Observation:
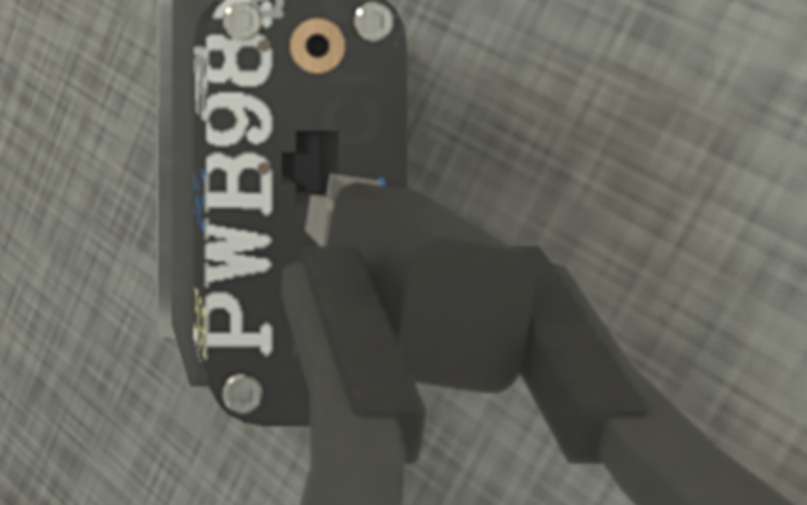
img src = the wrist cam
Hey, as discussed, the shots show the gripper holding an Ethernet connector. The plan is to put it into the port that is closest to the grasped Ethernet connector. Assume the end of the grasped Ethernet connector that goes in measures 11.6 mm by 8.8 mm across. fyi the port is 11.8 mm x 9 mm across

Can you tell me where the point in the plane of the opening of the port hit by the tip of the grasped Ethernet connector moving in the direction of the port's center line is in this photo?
(316, 196)

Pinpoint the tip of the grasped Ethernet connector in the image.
(346, 218)

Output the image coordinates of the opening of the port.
(317, 168)

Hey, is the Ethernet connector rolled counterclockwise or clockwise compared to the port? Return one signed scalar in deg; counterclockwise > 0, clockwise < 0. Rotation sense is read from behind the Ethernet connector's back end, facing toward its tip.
-9

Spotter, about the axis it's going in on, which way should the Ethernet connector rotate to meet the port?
Counterclockwise

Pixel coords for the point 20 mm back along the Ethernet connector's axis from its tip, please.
(387, 251)

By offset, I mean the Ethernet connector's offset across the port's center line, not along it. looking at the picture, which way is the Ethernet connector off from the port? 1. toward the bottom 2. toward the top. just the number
1

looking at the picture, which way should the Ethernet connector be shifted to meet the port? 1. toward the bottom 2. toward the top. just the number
2

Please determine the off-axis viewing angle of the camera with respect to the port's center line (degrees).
13

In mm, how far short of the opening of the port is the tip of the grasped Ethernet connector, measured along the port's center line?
Hard to tell from nearly end-on: roughly 8 to 27 mm. A look from the side would help.

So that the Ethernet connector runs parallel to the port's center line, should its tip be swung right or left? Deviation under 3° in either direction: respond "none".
none

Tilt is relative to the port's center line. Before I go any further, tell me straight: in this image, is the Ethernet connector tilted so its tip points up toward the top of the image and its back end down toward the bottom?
Yes

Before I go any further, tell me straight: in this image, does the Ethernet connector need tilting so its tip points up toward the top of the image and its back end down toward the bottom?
No

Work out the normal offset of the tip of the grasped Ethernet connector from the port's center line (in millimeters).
4.4
